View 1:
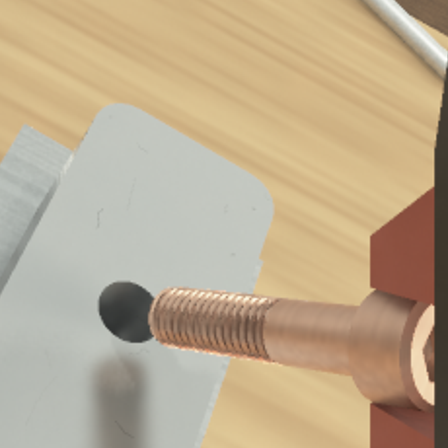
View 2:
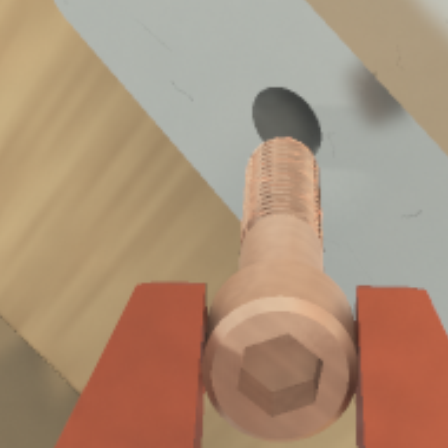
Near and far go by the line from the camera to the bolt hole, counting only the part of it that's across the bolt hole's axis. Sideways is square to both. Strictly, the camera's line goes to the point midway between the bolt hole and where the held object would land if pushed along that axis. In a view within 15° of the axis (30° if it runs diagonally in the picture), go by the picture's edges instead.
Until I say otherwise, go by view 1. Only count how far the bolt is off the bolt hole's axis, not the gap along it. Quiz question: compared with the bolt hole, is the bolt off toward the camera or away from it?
Toward it
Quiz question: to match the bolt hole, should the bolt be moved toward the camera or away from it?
Away from it
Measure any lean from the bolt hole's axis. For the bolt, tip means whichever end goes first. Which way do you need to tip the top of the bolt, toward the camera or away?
away
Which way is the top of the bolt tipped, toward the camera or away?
toward
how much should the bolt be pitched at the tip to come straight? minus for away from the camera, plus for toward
+10°
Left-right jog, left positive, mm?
4 mm
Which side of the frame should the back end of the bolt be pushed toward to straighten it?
Left
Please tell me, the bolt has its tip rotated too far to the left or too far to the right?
Too far to the left.
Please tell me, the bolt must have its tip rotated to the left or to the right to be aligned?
To the right.
